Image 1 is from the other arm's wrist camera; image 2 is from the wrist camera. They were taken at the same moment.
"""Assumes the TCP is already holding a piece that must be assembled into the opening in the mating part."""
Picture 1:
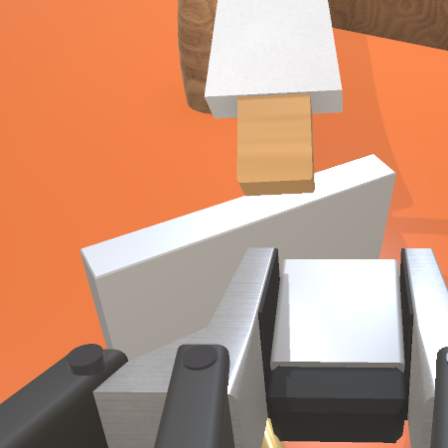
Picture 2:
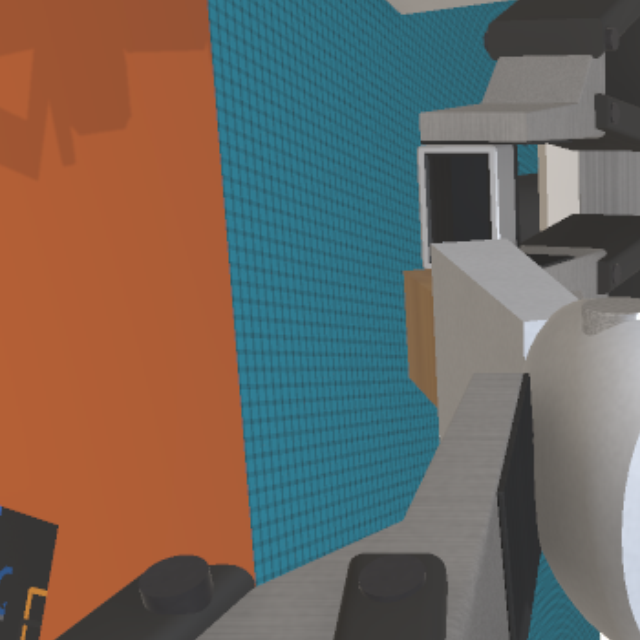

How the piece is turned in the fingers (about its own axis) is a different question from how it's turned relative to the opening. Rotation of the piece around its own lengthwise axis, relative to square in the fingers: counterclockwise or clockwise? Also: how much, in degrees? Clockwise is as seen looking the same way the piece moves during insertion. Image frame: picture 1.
1 degree clockwise
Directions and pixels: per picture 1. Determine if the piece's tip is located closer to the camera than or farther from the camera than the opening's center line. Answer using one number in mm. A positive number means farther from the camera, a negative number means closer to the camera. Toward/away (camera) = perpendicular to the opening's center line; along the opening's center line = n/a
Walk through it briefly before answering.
Tip at (277, 188), opening at (340, 281)
Gap along the axis ≈ 27.3 mm
Pushed straight in, it lands at (264, 280)
Its miss has a component of 5.0 px farther from the camera
Scale that way ≈ 3.08 px/mm
Offset = 5.0 / 3.08 = 1.6 mm
So: 1.6
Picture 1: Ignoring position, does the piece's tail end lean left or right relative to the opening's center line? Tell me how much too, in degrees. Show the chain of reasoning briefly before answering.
Tip at (277, 188)
30 mm back along its center line: (275, 74)
If it were straight, that would be at (287, 112)
The difference has a component of 12.7 px left
At about 3.9 px/mm, that's 12.7 / 3.9 = 3.3 mm
Its tail end leans asin(3.3 / 30) = 6° that way, so its tip points right
So: 6 degrees left
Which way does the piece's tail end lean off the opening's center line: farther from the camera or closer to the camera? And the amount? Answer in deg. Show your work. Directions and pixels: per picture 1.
Tip at (277, 188)
30 mm back along its center line: (275, 74)
If it were straight, that would be at (287, 112)
The difference has a component of 42.9 px closer to the camera
At about 3.31 px/mm, that's 42.9 / 3.31 = 13.0 mm
Its tail end leans asin(13.0 / 30) = 26° that way, so its tip points farther from the camera
So: 26 degrees closer
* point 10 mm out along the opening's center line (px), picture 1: (341, 244)
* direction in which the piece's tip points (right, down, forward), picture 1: [0.04, 0.96, -0.28]
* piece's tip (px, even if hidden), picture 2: (433, 320)
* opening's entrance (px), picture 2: (458, 208)
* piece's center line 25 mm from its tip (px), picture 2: (480, 360)
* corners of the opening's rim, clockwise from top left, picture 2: (427, 156), (485, 156), (489, 259), (432, 260)
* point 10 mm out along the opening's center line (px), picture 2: (448, 213)
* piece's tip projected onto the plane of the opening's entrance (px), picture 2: (463, 293)
